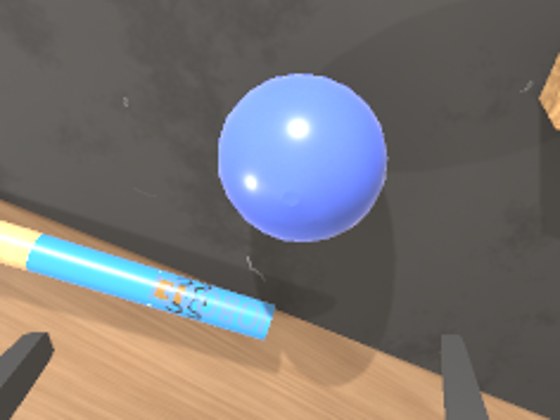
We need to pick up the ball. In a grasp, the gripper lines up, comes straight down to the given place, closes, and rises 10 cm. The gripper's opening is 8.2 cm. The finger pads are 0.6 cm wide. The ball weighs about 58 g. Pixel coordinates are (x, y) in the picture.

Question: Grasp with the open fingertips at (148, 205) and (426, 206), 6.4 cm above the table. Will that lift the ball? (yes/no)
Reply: no
